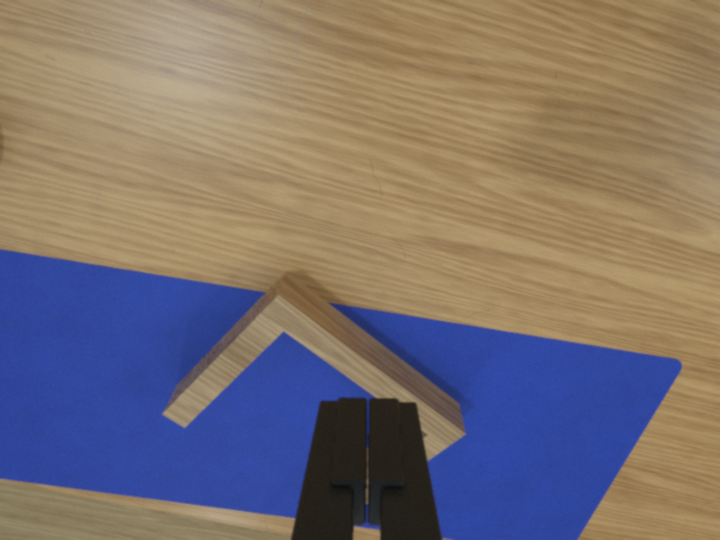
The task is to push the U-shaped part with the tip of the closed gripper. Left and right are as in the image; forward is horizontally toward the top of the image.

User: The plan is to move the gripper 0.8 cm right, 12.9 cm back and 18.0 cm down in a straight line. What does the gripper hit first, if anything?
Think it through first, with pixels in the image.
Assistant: Path of the gripper's tip: [368, 417] to [381, 364]
Height above the table: 20.2 cm to 2.3 cm
After 21.2 cm, a finger hits the U-shaped part at [371, 363].
Answer: The U-shaped part
